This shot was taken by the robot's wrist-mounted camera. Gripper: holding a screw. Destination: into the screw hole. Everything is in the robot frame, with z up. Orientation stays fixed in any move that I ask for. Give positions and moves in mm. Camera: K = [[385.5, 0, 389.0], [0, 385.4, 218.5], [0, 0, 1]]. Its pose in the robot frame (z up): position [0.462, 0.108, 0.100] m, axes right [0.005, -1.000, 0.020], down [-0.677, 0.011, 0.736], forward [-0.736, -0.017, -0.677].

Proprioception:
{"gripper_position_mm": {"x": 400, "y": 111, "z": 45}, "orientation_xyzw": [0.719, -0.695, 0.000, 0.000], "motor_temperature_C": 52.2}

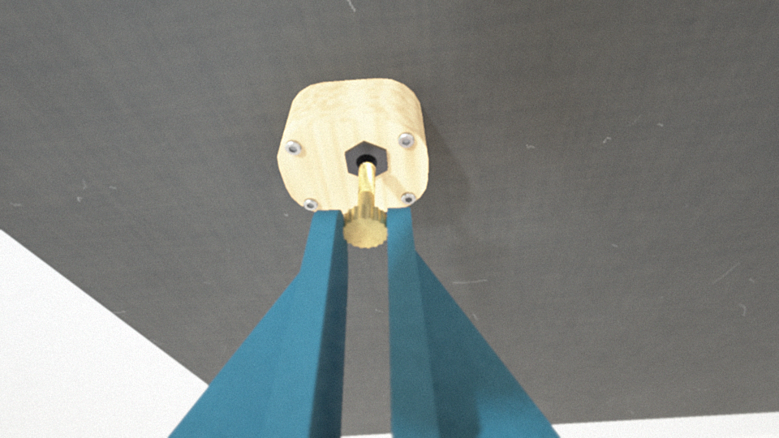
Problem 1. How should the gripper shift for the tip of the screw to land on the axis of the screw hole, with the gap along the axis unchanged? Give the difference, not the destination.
{"x": -2, "y": 0, "z": 0}

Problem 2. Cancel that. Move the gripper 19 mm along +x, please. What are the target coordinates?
{"x": 419, "y": 111, "z": 45}
